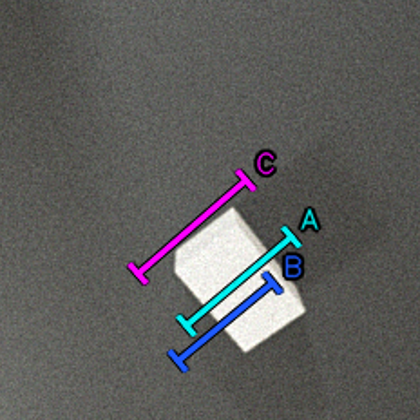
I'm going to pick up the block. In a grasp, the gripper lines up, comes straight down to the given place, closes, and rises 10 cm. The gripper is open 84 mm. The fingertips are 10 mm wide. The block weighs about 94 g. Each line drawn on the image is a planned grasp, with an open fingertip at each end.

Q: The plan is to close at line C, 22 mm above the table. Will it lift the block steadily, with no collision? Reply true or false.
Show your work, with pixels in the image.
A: Open fingertips: [138, 273] and [245, 180]
Way in: clear.
Between the pads: nothing. They close 5 mm to the side of it.
Answer: false
